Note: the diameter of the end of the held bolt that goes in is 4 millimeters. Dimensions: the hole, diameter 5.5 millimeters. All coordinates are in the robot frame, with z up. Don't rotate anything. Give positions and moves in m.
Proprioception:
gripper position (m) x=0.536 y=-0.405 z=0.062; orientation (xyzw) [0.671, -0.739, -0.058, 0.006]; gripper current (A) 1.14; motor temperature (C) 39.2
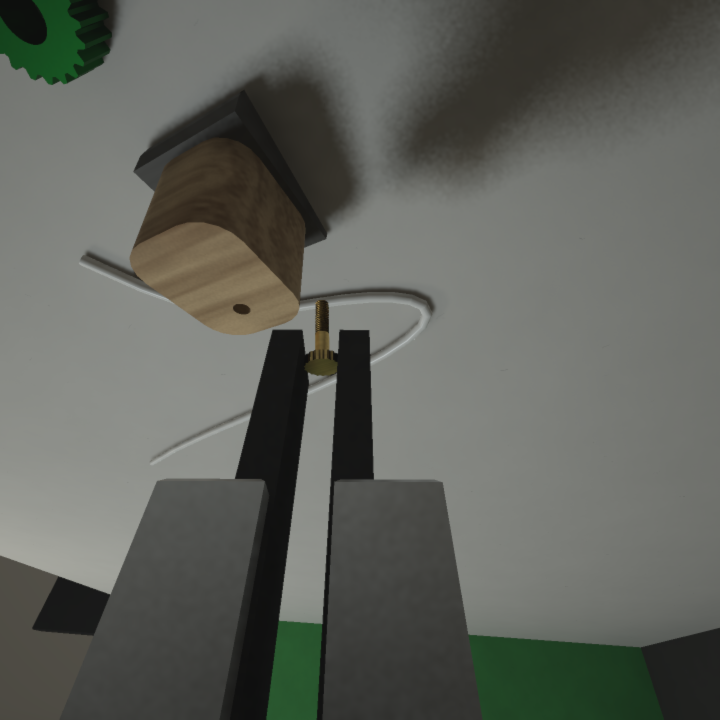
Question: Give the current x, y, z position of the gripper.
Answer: x=0.536 y=-0.405 z=0.062
